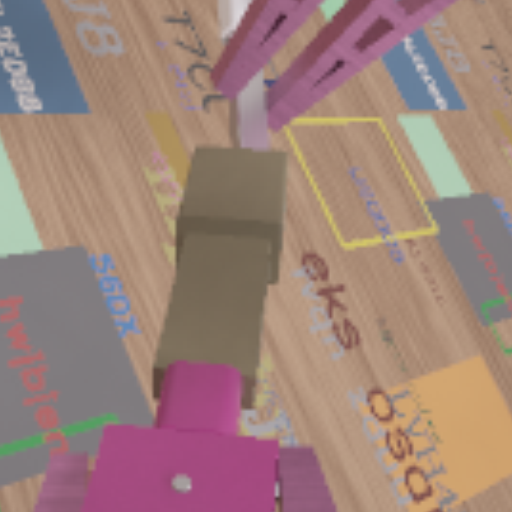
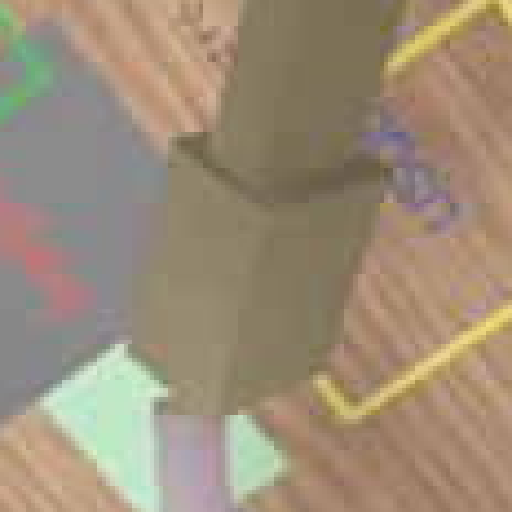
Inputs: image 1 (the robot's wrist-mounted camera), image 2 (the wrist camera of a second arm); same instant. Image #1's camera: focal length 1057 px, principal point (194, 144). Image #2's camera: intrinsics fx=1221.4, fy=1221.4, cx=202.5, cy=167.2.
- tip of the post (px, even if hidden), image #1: (251, 168)
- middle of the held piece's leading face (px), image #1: (240, 176)
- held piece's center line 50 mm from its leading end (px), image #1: (201, 403)
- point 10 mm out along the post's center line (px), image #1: (254, 212)
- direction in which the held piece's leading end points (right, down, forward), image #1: [0.13, -0.49, 0.86]
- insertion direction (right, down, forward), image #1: [0.00, -0.66, 0.75]
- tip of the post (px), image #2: (190, 405)
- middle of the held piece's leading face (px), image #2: (225, 362)
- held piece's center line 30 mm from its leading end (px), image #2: (319, 32)
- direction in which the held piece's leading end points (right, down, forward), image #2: [-0.21, 0.85, 0.47]
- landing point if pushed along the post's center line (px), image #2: (226, 408)
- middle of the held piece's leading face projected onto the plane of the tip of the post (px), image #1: (239, 157)
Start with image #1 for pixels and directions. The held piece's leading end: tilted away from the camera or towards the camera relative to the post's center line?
away
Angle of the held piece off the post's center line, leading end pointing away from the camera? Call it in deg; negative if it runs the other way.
+12
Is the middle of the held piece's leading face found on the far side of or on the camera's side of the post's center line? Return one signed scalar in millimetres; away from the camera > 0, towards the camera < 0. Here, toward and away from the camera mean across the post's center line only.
-2.6
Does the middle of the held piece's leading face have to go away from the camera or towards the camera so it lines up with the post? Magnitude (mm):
away, 2.6 mm
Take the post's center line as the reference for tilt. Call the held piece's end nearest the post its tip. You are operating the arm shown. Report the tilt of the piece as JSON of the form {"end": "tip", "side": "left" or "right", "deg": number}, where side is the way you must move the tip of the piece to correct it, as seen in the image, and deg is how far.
{"end": "tip", "side": "left", "deg": 7}
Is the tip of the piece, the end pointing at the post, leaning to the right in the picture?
Yes
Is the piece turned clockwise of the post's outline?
No.
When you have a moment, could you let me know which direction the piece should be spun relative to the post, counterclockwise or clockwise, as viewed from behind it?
Clockwise
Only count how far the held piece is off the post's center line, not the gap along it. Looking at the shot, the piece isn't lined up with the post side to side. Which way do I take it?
Right
